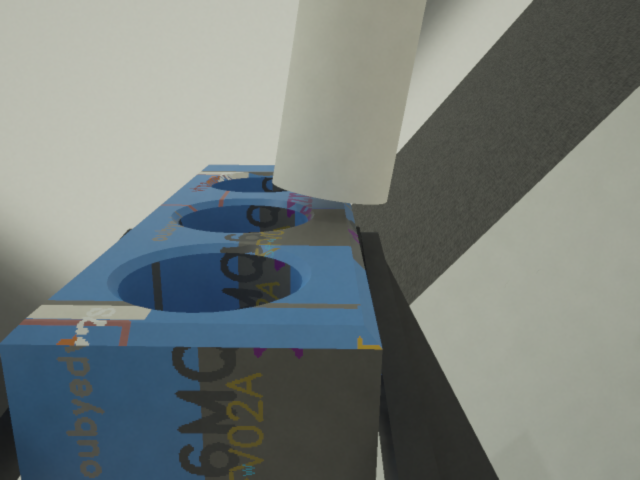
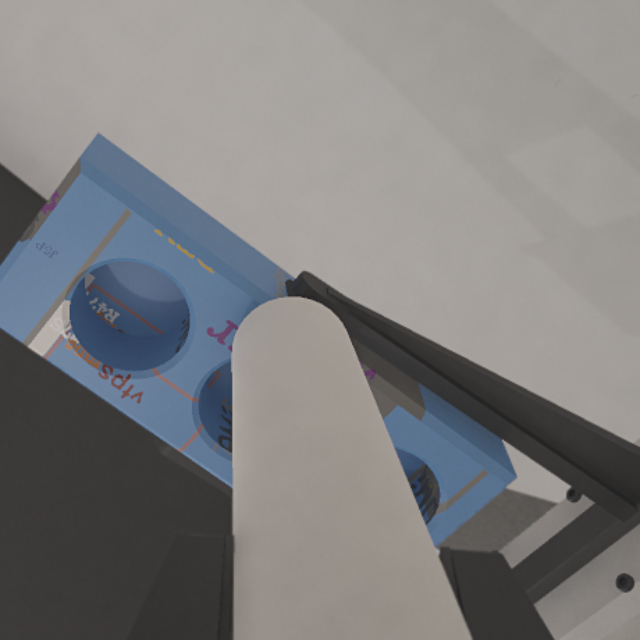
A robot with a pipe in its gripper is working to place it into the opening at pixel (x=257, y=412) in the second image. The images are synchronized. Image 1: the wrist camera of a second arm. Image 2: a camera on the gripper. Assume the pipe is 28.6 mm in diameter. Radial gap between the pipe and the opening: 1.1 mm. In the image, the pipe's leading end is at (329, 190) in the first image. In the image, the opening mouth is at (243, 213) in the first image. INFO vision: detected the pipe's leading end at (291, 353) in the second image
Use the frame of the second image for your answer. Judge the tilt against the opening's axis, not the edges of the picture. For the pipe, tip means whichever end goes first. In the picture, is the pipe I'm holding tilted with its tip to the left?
Yes

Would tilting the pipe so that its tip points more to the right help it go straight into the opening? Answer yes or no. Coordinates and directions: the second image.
yes

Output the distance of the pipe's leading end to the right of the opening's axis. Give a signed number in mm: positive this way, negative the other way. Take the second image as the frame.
8

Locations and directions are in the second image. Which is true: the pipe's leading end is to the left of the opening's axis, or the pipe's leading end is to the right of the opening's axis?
right

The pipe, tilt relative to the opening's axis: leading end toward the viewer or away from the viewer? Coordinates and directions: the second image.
away

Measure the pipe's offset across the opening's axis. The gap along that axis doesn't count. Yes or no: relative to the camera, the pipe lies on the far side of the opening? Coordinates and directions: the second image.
No

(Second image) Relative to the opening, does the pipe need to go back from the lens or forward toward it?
Back from the lens, 20 mm.
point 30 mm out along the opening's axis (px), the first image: (240, 83)
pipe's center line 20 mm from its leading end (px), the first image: (343, 108)
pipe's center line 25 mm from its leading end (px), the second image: (299, 394)
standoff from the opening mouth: 5 mm
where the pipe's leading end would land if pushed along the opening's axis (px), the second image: (291, 344)
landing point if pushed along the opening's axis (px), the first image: (329, 208)

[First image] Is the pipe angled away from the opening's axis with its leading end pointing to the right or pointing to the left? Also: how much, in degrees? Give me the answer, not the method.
left, 9°
